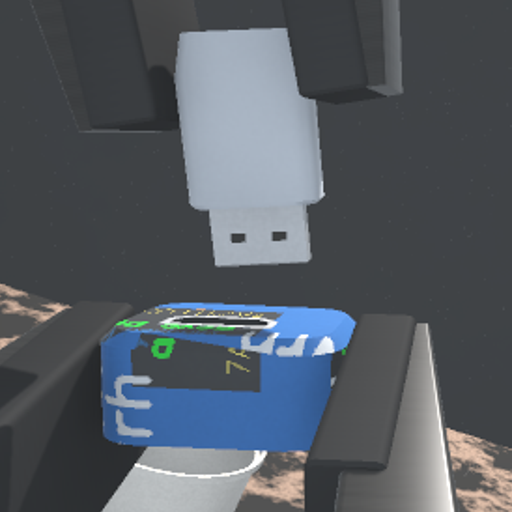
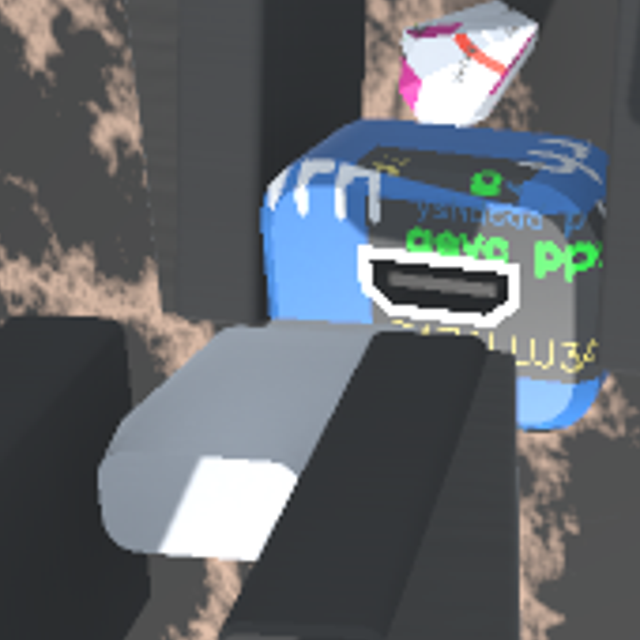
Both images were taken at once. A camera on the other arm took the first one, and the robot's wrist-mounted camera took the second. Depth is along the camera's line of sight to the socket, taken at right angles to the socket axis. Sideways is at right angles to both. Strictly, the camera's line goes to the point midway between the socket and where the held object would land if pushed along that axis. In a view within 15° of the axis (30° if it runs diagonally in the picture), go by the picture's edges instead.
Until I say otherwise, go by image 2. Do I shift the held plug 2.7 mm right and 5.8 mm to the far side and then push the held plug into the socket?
Not yet. That move goes the wrong way. Tilt the held plug's tail end 6 degrees to the far side, pivoting on its tip. Shift the held plug 2.7 mm right and 5.8 mm to the near side. Then slide it straight in.
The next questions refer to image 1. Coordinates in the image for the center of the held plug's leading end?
[265, 262]
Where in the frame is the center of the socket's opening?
[222, 321]
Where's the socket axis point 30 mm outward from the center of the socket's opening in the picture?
[221, 121]
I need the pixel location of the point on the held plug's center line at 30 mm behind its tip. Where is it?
[244, 60]
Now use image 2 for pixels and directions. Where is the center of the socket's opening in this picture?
[439, 287]
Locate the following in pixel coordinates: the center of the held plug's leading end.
[348, 342]
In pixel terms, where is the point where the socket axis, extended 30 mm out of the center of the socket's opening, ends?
[309, 428]
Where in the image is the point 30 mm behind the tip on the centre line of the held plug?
[223, 484]
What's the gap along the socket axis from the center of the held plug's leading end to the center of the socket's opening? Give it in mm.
9.1 mm
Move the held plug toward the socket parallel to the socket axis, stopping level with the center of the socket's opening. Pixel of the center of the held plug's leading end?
[384, 305]
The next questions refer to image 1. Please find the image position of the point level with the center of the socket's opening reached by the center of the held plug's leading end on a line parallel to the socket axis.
[265, 319]
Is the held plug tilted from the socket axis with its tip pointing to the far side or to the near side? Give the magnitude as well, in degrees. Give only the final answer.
far side, 2 degrees
